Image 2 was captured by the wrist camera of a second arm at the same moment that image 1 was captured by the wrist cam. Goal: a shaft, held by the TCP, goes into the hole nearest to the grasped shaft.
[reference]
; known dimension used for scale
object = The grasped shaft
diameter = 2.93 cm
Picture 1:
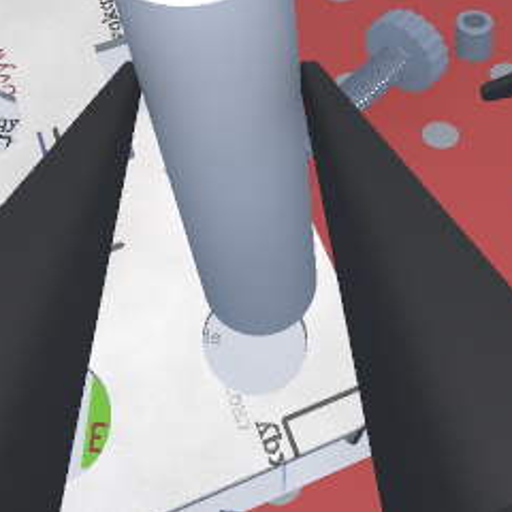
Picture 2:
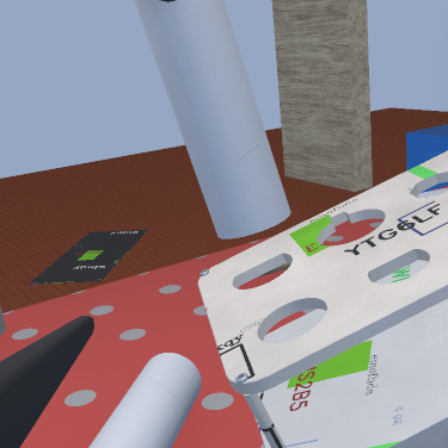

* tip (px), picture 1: (259, 278)
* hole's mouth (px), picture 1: (255, 338)
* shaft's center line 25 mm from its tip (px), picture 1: (251, 234)
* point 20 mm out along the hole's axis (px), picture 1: (257, 318)
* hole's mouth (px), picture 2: (291, 319)
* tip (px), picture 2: (254, 223)
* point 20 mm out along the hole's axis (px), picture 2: (272, 278)
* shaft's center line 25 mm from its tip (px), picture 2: (233, 161)
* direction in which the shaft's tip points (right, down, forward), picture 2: [0.30, 0.91, 0.28]
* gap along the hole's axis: 44.4 mm
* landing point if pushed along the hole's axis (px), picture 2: (298, 317)
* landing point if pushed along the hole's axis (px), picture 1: (254, 328)
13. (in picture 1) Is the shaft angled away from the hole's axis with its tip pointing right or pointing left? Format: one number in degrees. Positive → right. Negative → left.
7
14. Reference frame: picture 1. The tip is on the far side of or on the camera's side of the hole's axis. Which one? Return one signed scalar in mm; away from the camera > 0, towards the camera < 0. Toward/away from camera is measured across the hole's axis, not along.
2.8
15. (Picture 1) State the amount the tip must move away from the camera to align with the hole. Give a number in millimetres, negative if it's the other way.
-2.8
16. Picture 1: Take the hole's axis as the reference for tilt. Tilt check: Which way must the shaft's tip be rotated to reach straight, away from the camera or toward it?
The tip must be rotated 4° away from the camera.
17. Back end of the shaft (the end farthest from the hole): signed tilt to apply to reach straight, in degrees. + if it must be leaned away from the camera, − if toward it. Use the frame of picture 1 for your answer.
-4°
